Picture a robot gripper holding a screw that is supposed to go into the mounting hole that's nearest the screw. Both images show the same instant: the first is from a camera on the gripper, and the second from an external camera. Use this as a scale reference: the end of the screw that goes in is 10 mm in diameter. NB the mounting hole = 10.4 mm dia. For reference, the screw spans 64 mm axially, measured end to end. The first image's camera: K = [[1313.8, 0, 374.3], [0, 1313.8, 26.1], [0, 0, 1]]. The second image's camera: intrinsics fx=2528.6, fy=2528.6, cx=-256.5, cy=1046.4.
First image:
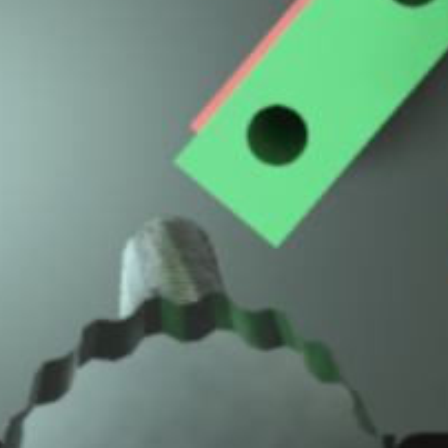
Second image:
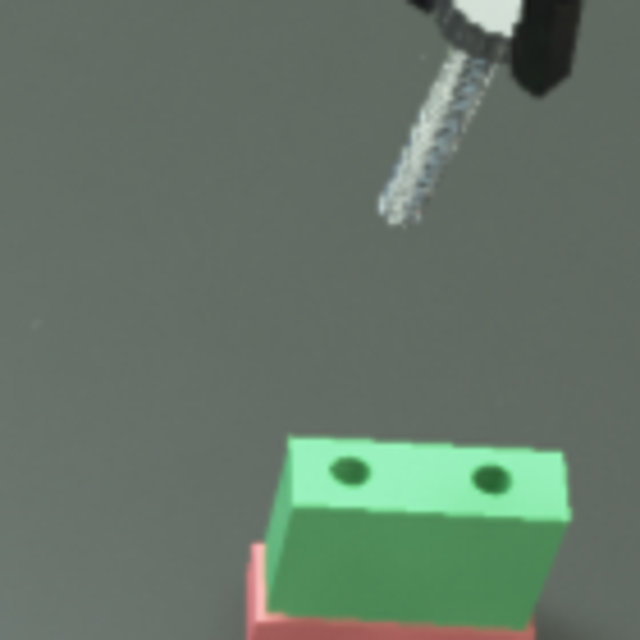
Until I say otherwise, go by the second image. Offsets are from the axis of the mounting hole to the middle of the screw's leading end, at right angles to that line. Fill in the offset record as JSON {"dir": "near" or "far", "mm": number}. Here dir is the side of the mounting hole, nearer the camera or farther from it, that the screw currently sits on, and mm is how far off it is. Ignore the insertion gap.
{"dir": "far", "mm": 2.4}
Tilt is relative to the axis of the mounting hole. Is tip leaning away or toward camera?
away
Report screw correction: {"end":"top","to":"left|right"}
{"end":"top","to":"left"}
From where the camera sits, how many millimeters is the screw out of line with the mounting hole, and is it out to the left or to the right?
5.2 mm, to the left
